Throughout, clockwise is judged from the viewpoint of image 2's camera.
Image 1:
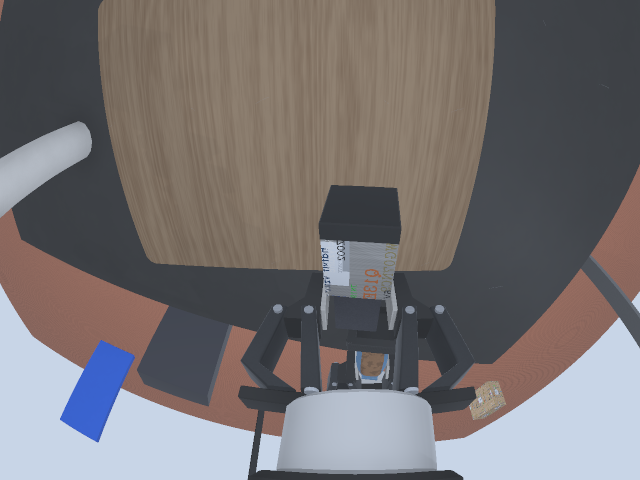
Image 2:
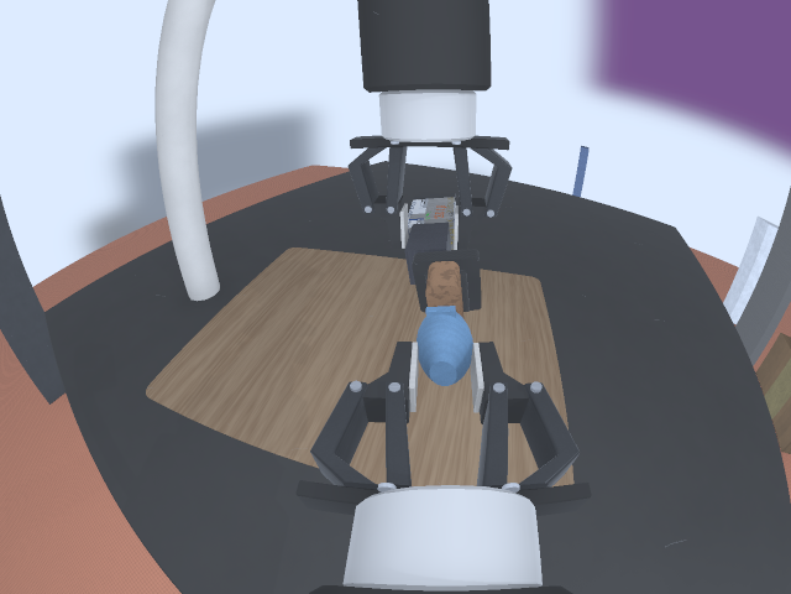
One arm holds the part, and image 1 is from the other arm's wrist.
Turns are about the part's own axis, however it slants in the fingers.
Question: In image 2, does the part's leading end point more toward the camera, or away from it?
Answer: away

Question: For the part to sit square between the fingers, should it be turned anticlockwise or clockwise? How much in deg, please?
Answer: 7° clockwise

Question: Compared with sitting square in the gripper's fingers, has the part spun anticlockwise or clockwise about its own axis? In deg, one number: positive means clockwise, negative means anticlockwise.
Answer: -7
